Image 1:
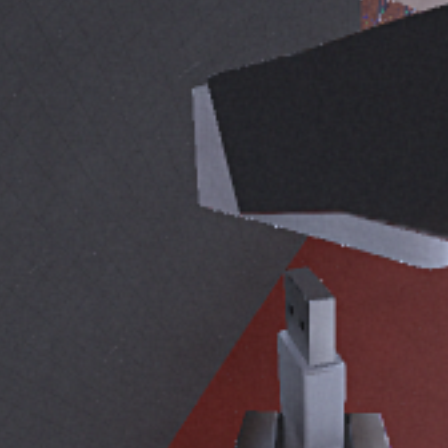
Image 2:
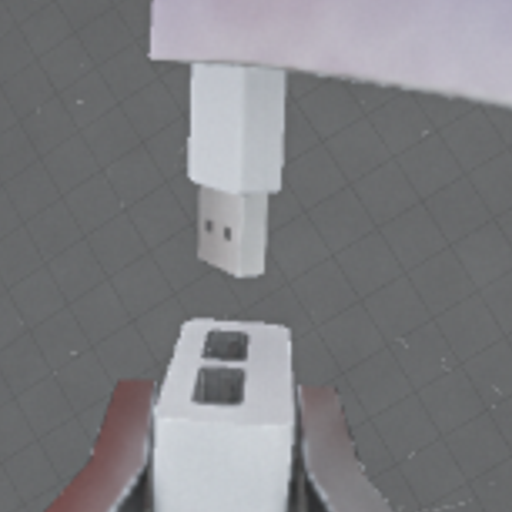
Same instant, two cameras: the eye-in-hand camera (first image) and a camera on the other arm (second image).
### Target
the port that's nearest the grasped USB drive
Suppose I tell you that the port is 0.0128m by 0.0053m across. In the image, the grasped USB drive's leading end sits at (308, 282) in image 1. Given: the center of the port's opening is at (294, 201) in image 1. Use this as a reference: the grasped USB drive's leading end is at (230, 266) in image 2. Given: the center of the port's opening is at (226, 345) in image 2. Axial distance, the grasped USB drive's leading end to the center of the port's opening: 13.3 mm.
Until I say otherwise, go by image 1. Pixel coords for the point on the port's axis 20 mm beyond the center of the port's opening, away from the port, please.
(295, 314)
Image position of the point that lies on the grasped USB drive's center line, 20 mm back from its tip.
(310, 385)
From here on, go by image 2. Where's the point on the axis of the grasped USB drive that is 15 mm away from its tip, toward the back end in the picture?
(234, 165)
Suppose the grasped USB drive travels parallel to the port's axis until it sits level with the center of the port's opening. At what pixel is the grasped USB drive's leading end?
(225, 351)
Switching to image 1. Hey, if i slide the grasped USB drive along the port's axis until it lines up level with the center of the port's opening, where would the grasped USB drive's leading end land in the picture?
(309, 204)
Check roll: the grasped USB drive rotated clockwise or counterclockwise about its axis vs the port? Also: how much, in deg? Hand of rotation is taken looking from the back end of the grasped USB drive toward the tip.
33.6° counterclockwise
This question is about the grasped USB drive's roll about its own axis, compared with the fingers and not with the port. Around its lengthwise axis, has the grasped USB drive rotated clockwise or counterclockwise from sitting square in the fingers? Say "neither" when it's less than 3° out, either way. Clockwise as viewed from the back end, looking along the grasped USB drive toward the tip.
Clockwise
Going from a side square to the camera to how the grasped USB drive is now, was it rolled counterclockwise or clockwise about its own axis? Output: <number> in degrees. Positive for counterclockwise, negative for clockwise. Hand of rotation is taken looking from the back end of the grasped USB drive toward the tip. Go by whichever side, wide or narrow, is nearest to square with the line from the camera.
-19.7
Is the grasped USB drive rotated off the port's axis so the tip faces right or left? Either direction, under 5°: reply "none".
none
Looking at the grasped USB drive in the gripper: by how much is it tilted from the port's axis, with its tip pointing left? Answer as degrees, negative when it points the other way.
1.4
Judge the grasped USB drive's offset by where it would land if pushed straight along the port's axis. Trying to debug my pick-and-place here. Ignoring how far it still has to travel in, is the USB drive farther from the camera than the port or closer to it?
Closer
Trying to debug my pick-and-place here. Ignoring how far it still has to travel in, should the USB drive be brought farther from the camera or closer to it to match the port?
Farther
